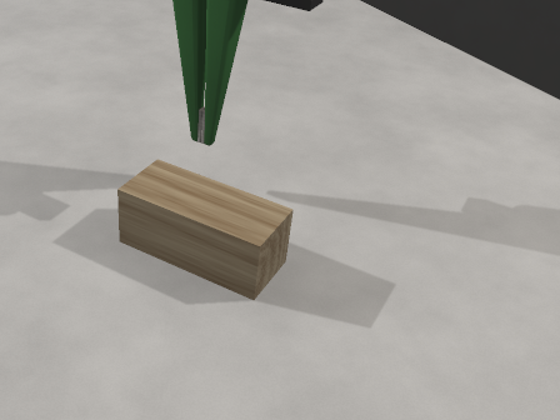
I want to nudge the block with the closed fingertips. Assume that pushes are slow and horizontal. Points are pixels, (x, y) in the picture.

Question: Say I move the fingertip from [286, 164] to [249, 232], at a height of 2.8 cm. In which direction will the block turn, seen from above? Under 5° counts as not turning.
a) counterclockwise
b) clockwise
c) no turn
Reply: b

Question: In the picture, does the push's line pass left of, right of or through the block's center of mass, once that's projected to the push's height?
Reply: Right of it

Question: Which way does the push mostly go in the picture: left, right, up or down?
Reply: down
